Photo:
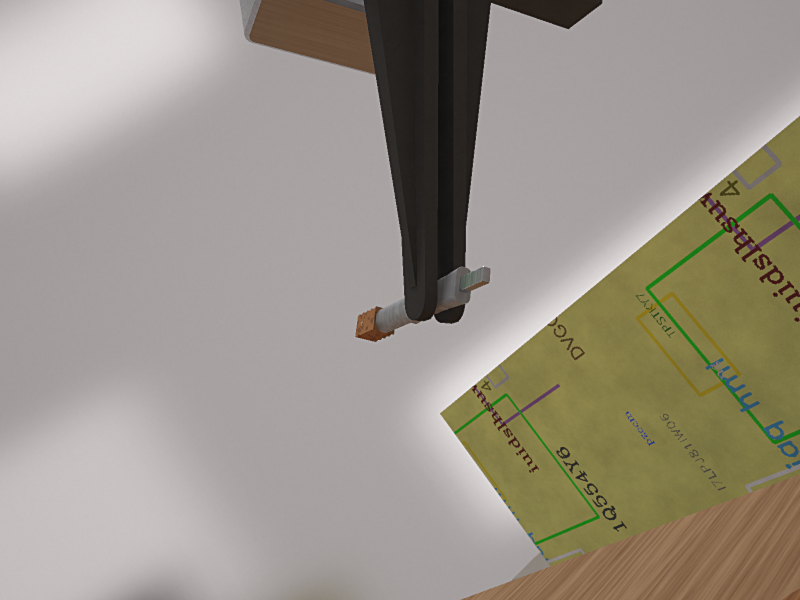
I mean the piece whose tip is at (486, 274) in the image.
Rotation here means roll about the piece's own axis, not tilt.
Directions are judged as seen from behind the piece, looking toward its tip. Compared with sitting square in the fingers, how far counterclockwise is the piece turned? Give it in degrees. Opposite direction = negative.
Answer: 9
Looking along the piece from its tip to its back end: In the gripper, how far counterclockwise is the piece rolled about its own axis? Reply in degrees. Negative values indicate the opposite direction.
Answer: -9
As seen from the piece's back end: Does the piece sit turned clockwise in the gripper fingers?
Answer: No
